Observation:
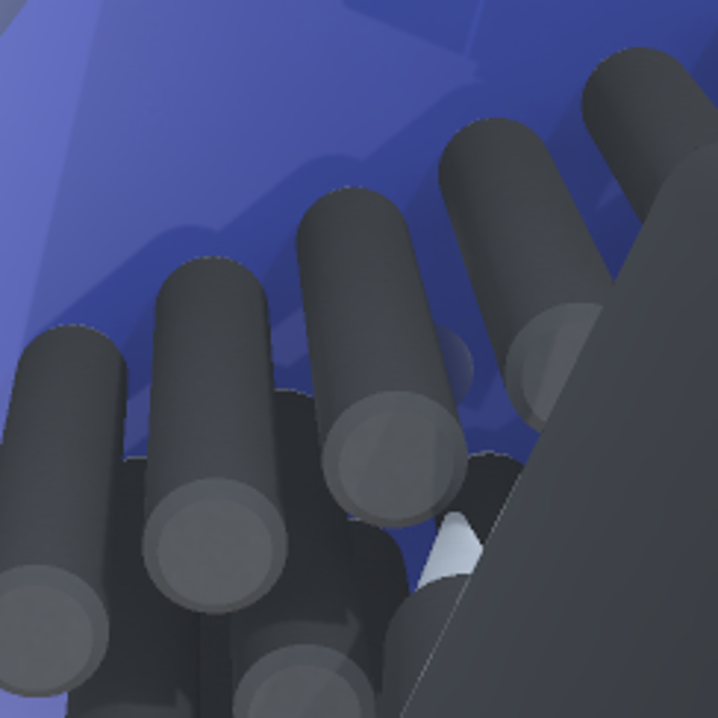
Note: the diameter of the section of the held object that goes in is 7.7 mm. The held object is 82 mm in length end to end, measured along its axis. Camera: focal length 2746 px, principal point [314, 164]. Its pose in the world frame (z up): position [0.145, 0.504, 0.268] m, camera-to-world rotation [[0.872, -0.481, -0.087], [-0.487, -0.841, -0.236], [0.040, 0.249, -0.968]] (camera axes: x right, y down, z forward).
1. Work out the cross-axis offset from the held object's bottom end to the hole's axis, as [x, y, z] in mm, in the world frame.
[-0.9, -3.6, 0.0]
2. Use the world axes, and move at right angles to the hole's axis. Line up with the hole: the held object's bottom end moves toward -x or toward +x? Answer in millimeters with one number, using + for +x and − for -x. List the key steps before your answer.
Move to the right ≈ 0.1 mm, along [0.96, -0.27, 0.00]
Move away from the viewer ≈ 3.7 mm, along [-0.27, -0.96, 0.00]
x: 0.1 × 0.96 + 3.7 × -0.27 = -0.9 mm
Answer: -0.9
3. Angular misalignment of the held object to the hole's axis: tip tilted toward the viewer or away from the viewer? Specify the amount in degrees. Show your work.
If it were straight, the held object would be seen about 22° from end-on
It's seen about 14° from end-on
Its tail end leans 22 - 14 = 8° toward the viewer, so its tip points away from the viewer
Answer: away, 8°
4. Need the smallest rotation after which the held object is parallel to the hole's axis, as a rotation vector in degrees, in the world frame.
[9, 0, 0]
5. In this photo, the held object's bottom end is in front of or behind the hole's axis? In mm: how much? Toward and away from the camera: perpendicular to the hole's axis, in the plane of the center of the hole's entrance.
in front, 3.7 mm
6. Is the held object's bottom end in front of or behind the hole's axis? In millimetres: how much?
in front, 3.7 mm
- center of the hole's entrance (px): [420, 371]
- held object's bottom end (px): [454, 522]
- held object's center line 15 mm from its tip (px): [459, 581]
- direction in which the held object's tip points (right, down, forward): [0.03, -0.12, 0.99]
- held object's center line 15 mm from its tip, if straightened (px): [476, 612]
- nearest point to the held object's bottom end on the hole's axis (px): [468, 571]
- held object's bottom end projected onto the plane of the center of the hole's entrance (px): [408, 331]
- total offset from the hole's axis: 3.7 mm
